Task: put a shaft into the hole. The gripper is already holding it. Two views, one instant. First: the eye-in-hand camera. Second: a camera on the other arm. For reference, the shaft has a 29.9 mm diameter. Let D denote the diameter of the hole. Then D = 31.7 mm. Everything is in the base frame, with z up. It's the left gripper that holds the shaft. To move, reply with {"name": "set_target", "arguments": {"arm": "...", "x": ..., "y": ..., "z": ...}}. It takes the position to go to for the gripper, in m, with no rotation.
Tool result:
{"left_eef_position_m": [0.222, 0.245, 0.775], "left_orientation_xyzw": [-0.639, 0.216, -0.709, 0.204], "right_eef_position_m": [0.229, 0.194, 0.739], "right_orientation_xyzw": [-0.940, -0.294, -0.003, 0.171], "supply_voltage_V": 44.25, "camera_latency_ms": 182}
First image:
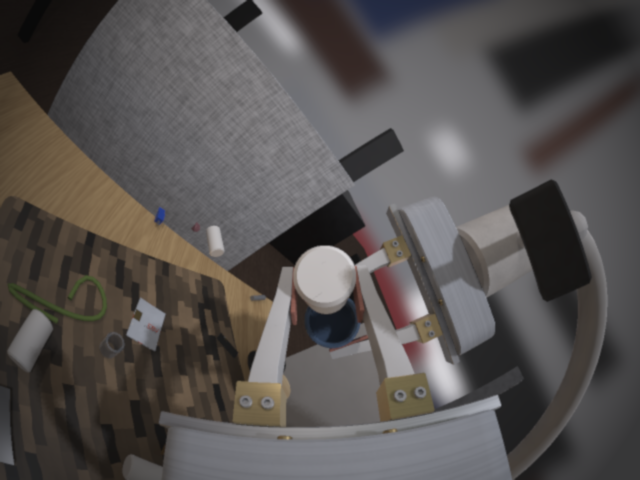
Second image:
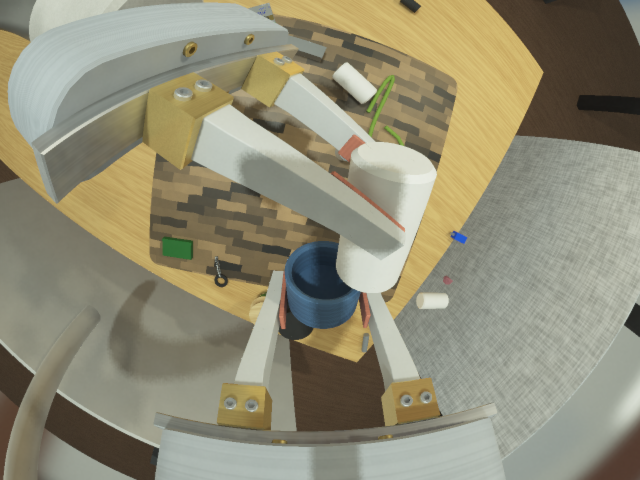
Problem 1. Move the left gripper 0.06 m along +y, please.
{"name": "set_target", "arguments": {"arm": "left", "x": 0.222, "y": 0.305, "z": 0.775}}
